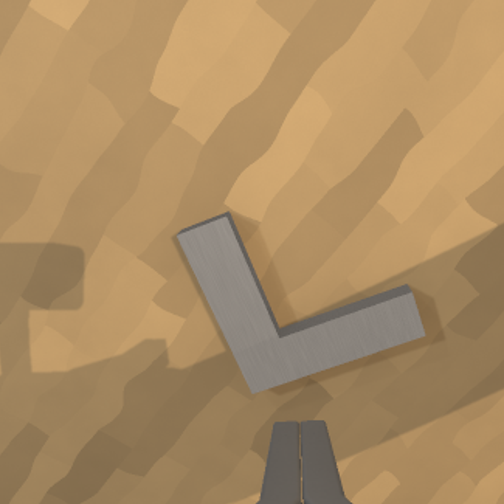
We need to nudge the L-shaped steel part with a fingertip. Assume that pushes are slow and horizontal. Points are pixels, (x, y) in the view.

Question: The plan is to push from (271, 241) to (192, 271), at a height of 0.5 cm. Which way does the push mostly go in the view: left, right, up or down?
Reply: left

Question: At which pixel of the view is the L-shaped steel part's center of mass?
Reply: (289, 318)

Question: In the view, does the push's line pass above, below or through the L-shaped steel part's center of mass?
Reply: Above it

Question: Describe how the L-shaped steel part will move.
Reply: It slides, and turns counterclockwise by about 30° (seen from above).
